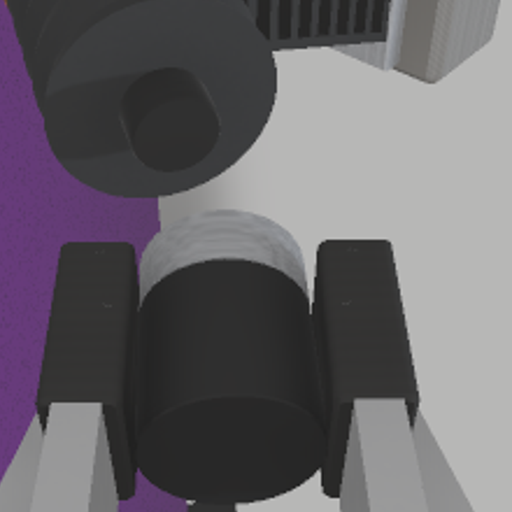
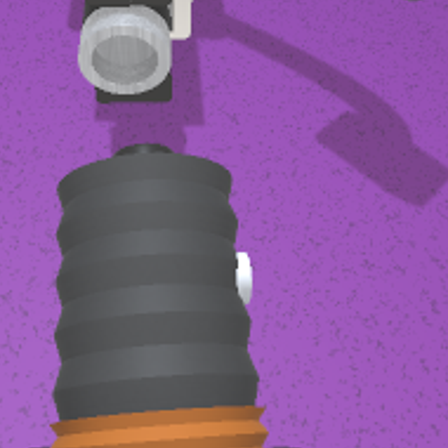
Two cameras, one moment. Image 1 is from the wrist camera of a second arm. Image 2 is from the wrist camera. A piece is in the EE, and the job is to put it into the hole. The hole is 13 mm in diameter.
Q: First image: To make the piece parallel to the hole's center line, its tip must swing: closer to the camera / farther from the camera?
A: closer
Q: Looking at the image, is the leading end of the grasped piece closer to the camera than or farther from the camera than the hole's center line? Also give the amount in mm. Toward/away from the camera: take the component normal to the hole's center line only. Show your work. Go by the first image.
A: The first image: tip at (177, 136), hole at (222, 272)
The second image: tip at (143, 156), hole at (124, 61)
Let g be the gap along the axis, d the offset away from the first image's camera, and s the offset to the right in the first image
s ≈ -4.7 mm
In the first image it looks 16.6 mm out along the axis: 0.71 g - 0.71 d - 0.02 s = 16.6
In the second image it looks 4.0 mm across the axis (right is positive): -1.0 d - 0.08 s = 4.0
Solving: g = 19.6 mm, d = -3.6 mm
Final answer: 3.6 mm closer
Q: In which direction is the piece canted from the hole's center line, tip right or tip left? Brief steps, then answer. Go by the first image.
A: Tip at (177, 136)
20 mm back along its center line: (136, 44)
If it were straight, that would be at (176, 46)
The difference has a component of 38.9 px left
At about 7.46 px/mm, that's 38.9 / 7.46 = 5.2 mm
Its rear end leans asin(5.2 / 20) = 15° that way, so its tip points right
Final answer: right
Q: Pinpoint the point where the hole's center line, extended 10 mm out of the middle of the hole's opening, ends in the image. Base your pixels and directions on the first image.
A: (218, 211)
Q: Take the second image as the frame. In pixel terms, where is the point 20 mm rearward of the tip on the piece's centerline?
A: (150, 271)
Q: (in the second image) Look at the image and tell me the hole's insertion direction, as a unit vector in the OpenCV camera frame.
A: [-0.02, -0.69, 0.73]
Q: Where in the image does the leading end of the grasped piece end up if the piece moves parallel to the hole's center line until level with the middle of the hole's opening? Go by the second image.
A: (144, 78)
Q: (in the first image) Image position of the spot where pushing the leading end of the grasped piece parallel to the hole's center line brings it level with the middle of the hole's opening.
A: (178, 249)
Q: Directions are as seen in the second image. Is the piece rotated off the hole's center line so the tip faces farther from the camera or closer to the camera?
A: closer
